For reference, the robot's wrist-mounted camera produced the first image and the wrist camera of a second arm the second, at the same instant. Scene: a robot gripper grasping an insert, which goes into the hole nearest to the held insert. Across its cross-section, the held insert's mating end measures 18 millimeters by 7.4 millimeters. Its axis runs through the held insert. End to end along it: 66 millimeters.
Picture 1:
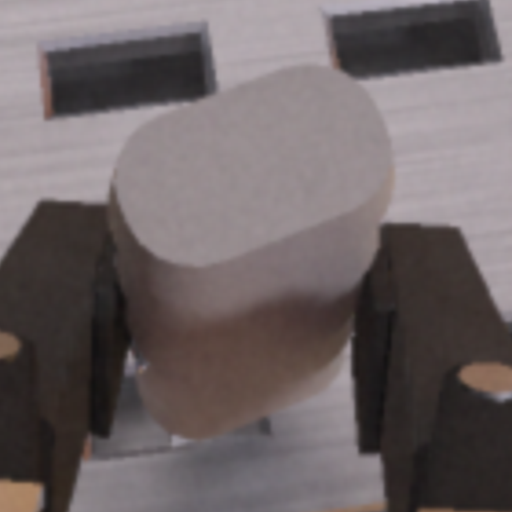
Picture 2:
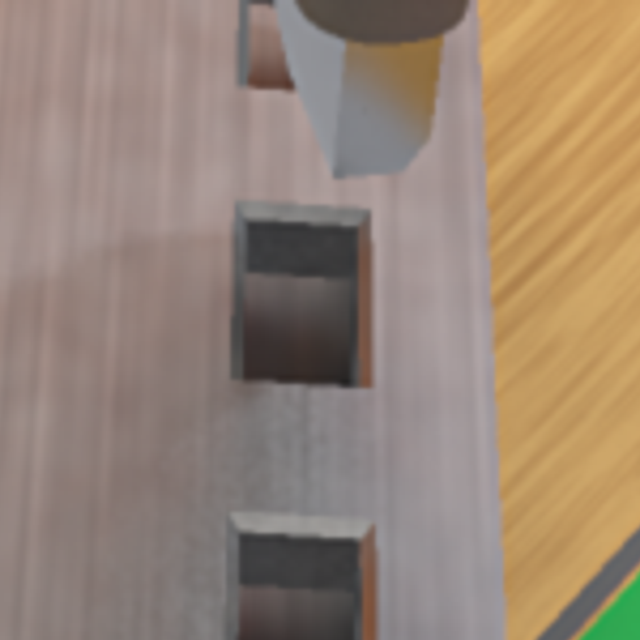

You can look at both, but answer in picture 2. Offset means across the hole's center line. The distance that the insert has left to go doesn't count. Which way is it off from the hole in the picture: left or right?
Right
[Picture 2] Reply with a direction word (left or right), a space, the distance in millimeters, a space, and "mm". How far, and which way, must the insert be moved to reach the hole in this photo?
left 1.9 mm
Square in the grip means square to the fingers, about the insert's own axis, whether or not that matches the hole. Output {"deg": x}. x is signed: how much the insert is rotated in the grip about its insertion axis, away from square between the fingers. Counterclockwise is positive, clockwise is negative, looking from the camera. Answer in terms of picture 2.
{"deg": 27}
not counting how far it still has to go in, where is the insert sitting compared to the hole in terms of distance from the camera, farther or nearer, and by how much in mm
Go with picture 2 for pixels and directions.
farther, 7.2 mm
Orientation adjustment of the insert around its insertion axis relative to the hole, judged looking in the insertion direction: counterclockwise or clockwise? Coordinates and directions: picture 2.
clockwise
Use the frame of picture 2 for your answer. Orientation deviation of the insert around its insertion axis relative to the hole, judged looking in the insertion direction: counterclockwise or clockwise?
counterclockwise
